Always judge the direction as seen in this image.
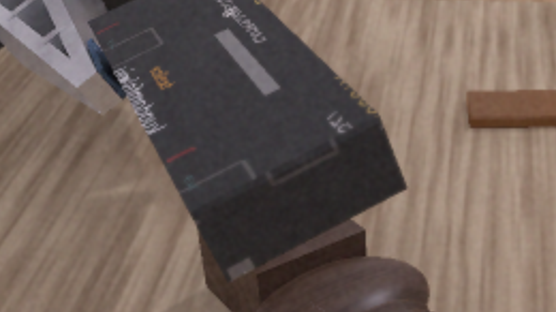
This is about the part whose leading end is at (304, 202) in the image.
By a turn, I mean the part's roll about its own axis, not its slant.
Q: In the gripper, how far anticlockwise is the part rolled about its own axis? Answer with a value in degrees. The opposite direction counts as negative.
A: -13
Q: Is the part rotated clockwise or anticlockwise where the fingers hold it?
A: clockwise
